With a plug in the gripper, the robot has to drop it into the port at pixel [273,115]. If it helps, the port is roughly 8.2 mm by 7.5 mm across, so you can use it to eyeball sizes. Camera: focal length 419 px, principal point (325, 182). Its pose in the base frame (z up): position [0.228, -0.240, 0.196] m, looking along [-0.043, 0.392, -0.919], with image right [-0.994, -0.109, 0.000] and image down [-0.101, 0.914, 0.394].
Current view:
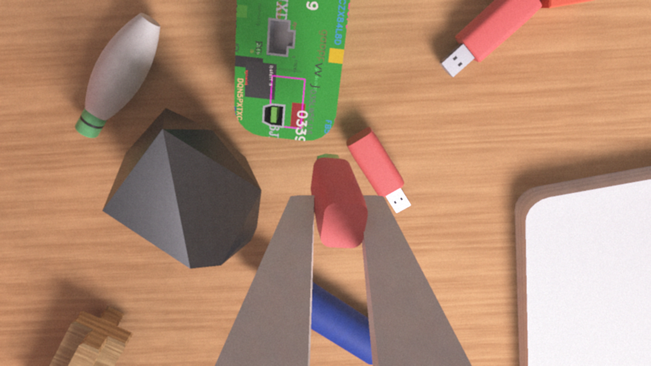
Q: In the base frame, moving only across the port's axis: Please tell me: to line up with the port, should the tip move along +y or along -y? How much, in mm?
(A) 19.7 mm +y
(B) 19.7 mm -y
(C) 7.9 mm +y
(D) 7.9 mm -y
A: D
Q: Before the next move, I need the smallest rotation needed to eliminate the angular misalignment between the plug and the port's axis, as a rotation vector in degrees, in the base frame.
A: [1, 6, 0]
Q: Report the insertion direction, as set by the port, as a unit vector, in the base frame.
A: [0.00, 0.00, -1.00]
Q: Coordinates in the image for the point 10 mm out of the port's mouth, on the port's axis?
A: (270, 121)
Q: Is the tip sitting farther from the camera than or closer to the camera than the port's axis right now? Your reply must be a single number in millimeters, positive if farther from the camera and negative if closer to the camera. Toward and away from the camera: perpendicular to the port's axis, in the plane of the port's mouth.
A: 5.4
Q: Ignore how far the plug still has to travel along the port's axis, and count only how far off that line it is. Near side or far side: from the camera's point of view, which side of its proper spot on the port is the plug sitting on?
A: Far side
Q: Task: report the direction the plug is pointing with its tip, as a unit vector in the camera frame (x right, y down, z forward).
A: [-0.11, -0.42, 0.90]
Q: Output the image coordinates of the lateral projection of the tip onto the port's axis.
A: (264, 135)
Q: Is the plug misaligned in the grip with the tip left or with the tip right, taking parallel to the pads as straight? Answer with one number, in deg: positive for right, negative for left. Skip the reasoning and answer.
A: -6
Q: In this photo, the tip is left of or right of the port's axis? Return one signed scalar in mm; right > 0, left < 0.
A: 23.3
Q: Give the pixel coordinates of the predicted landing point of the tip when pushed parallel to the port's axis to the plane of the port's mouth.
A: (326, 139)
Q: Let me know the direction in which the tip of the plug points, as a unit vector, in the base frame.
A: [0.11, -0.02, -0.99]
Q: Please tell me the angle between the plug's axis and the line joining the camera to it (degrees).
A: 23
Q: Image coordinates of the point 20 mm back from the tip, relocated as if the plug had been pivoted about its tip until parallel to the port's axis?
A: (326, 186)
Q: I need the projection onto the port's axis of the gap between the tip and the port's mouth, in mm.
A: 29.0
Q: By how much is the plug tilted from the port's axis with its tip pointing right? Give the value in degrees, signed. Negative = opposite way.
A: -6
